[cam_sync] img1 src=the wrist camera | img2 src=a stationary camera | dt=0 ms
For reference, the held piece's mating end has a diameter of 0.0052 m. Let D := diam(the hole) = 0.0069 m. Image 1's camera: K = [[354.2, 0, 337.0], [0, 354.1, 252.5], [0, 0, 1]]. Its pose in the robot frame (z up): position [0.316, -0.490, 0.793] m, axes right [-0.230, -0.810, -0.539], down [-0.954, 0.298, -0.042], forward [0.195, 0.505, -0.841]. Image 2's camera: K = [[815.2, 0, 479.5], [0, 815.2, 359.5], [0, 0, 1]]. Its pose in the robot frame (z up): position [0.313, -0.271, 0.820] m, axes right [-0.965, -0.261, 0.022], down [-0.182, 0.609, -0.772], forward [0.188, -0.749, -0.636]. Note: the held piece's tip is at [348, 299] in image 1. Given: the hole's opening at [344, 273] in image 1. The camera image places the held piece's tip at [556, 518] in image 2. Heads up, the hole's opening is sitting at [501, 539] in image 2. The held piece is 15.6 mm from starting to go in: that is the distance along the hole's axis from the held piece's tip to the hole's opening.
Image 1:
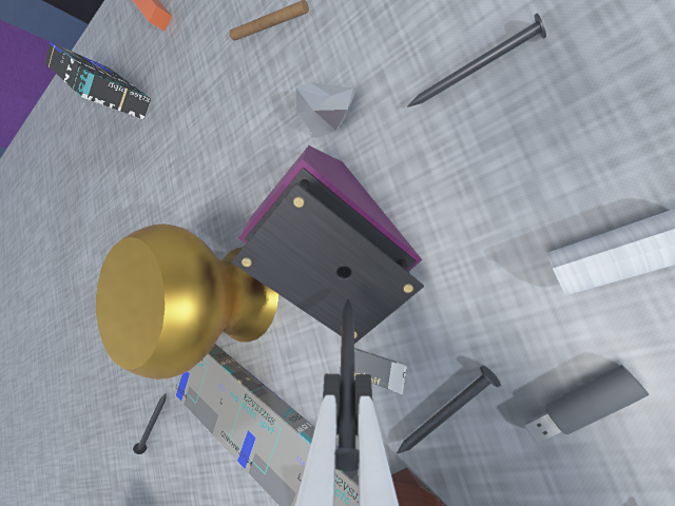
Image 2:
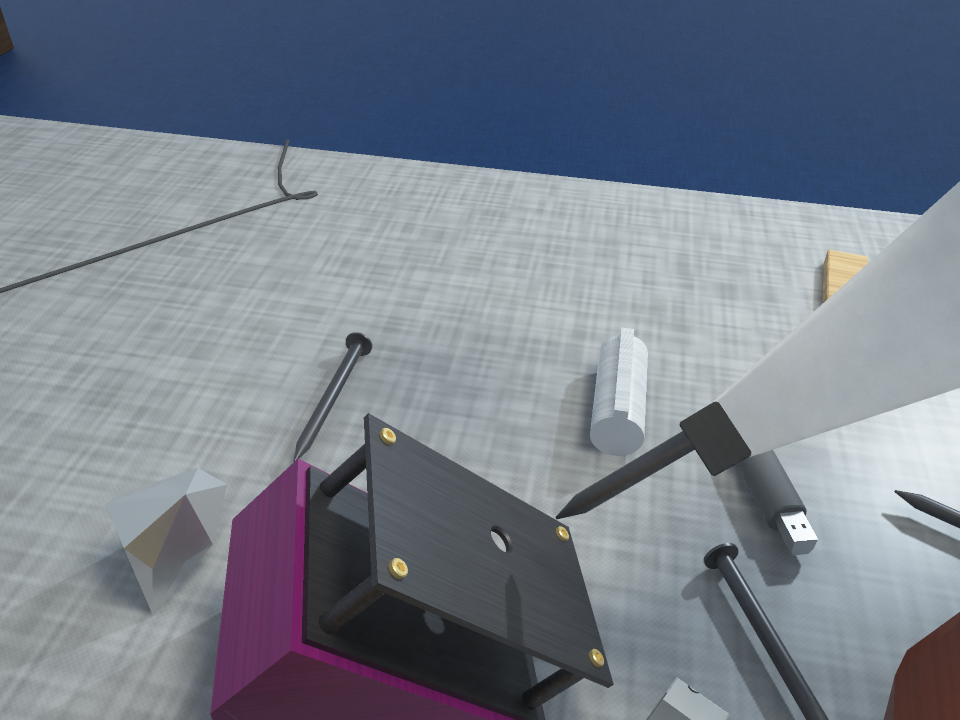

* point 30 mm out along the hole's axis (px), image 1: [343, 313]
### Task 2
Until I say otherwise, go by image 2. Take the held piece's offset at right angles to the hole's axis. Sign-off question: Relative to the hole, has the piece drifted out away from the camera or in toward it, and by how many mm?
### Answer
Out away from the camera, 1.7 mm
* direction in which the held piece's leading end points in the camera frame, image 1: [0.03, -0.57, 0.82]
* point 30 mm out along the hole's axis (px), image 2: [586, 475]
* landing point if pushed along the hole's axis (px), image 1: [348, 280]
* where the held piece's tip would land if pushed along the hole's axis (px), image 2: [513, 549]
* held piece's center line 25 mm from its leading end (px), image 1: [347, 343]
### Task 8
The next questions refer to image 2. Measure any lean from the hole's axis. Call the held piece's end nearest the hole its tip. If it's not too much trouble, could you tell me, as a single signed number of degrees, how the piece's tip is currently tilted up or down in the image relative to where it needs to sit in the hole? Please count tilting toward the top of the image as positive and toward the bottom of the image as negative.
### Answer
+5°
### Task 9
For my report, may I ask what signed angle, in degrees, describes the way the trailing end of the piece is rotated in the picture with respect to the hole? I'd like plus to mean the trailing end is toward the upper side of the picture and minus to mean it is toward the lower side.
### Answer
-5°
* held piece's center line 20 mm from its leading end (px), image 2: [619, 480]
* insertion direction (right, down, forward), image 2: [-0.70, 0.61, 0.38]
